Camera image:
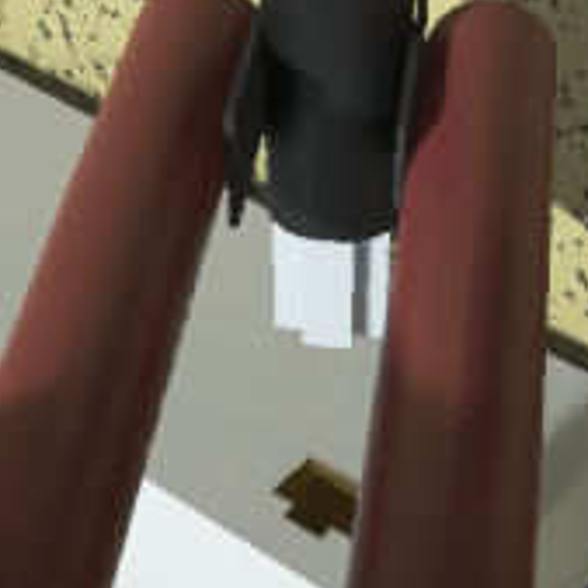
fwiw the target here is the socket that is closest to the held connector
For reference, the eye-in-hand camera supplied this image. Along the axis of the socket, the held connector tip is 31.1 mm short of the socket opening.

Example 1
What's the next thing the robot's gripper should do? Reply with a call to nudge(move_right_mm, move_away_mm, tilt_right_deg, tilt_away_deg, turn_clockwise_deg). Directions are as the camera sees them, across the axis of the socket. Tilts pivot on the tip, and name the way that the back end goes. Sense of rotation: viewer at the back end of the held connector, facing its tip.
nudge(0.0, 0.0, 0, 0, 30)
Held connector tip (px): [333, 312]
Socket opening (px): [331, 497]
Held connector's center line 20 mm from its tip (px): [336, 165]
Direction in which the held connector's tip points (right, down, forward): [-0.03, 0.79, 0.62]
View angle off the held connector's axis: 46°
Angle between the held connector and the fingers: 90°
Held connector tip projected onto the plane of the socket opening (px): [330, 497]
